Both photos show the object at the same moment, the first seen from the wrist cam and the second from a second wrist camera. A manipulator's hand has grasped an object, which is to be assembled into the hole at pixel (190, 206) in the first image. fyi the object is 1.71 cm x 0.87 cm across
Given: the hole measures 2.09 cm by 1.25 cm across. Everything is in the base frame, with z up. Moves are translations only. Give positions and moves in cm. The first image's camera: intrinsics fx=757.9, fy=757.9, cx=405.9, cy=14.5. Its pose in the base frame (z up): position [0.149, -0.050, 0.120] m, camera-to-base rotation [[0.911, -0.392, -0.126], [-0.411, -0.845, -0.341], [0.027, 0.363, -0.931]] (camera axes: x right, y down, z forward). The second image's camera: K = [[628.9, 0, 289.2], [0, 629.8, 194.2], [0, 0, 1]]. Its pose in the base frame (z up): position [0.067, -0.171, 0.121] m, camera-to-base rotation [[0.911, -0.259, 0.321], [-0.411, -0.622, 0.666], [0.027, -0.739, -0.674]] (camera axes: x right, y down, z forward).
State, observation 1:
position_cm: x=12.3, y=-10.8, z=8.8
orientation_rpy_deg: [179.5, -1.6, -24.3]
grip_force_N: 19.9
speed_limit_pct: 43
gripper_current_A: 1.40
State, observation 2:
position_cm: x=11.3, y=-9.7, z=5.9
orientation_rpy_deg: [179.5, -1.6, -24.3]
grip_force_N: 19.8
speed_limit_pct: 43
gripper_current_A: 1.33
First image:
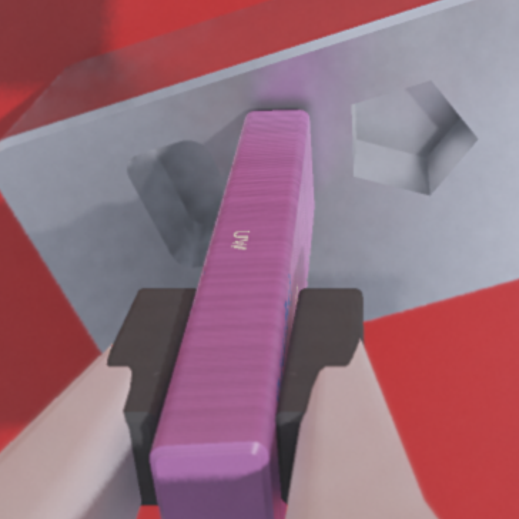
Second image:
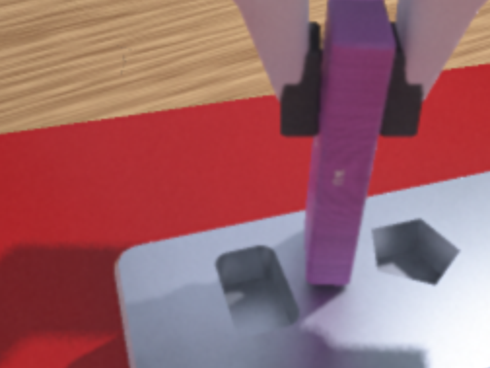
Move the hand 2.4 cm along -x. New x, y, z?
x=8.9, y=-9.7, z=5.9
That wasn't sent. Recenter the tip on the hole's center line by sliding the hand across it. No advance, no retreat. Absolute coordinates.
x=9.7, y=-9.9, z=5.9
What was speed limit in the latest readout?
43%
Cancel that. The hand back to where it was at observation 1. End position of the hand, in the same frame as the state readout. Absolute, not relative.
x=12.3, y=-10.8, z=8.8
